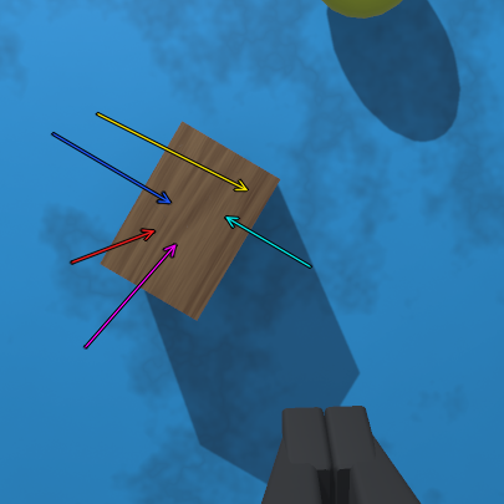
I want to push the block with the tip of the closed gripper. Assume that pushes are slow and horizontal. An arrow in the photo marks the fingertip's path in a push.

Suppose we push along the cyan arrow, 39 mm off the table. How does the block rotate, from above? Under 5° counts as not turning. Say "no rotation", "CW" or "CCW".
CCW

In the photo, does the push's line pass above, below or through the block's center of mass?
Above it

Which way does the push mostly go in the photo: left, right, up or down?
left

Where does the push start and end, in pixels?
From (310, 266) to (226, 217)
